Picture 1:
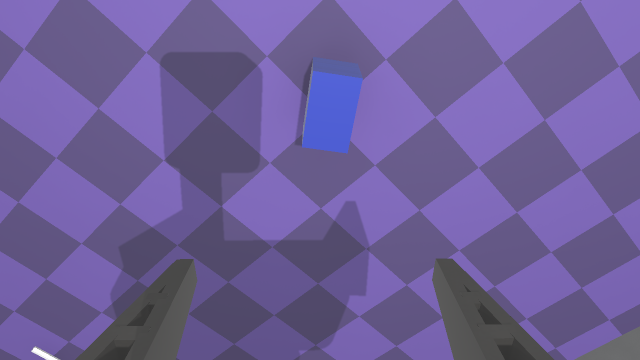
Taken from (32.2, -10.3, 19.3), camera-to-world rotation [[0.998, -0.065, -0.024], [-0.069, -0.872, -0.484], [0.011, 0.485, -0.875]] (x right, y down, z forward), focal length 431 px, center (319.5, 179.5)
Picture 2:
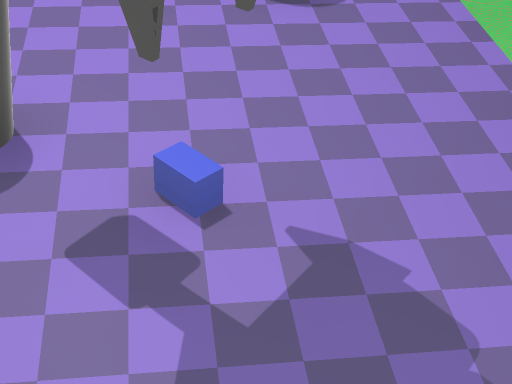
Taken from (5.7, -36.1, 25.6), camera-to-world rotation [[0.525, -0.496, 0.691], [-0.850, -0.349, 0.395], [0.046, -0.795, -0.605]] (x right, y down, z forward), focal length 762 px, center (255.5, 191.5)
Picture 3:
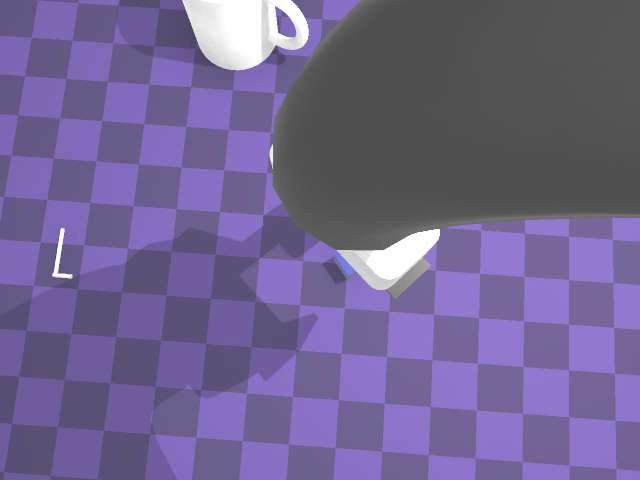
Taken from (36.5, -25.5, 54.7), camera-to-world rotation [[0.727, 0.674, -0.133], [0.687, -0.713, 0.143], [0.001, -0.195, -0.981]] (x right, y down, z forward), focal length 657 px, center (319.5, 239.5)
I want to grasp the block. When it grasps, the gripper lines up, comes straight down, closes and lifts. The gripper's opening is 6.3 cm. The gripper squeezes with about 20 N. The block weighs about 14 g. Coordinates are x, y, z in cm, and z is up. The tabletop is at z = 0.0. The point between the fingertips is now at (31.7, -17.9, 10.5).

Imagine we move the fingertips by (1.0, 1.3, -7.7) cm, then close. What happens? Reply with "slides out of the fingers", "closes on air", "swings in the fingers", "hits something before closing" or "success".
closes on air

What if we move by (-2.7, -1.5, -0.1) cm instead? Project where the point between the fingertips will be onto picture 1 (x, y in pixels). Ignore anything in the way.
(222, 314)

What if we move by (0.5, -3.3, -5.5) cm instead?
(332, 242)
